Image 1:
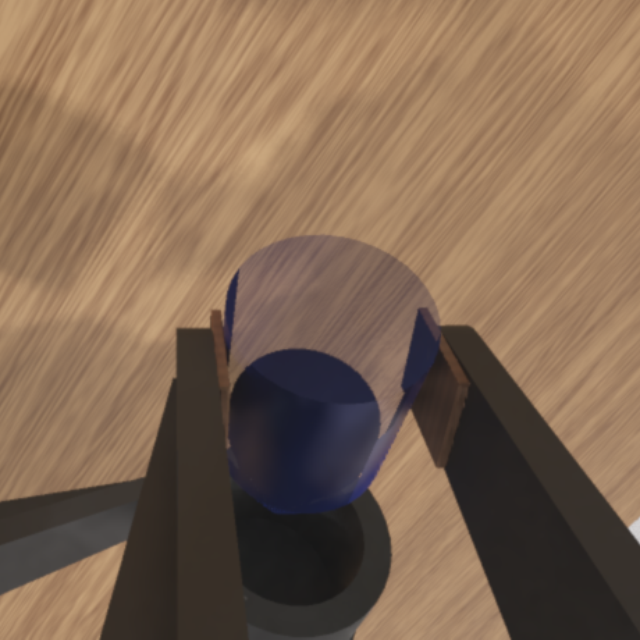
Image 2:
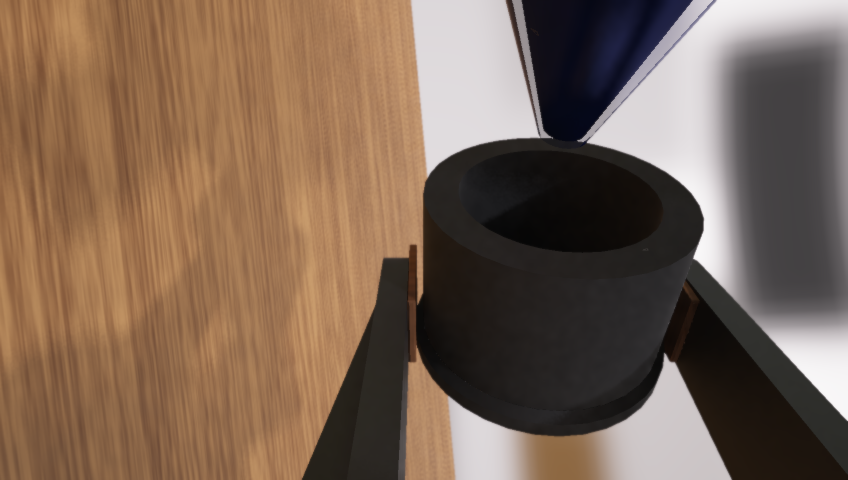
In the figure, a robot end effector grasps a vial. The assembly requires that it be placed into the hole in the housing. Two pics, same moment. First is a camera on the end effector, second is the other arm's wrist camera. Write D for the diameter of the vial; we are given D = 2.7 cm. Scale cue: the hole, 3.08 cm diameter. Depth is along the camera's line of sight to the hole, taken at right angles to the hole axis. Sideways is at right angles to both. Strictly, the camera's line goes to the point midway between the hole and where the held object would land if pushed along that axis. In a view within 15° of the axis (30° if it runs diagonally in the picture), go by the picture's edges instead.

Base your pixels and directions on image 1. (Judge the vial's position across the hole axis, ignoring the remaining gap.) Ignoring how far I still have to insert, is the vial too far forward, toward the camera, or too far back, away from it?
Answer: It's too far forward.
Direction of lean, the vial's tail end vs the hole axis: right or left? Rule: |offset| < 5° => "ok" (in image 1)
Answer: ok
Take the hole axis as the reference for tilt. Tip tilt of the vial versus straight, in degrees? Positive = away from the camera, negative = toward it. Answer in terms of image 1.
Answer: +8.3°
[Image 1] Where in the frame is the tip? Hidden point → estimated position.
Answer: (280, 496)
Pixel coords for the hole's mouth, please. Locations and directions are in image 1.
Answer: (287, 527)
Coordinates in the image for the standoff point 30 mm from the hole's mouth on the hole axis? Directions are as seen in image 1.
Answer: (327, 439)
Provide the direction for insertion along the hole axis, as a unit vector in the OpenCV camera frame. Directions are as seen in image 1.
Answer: [-0.14, 0.70, 0.70]
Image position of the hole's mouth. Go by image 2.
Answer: (557, 193)
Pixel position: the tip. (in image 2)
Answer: (562, 134)
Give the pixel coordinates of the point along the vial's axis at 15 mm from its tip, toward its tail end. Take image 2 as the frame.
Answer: (591, 24)
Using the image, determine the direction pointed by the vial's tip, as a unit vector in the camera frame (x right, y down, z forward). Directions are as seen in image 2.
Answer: [-0.04, 0.72, 0.69]
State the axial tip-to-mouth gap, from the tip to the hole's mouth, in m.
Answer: 0.0113 m
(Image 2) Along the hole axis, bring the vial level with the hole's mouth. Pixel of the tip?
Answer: (550, 205)
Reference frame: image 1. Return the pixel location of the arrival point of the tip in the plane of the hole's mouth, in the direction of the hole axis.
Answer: (267, 526)
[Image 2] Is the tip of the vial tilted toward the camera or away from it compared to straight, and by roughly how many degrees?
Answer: Away from the camera, 7.4°
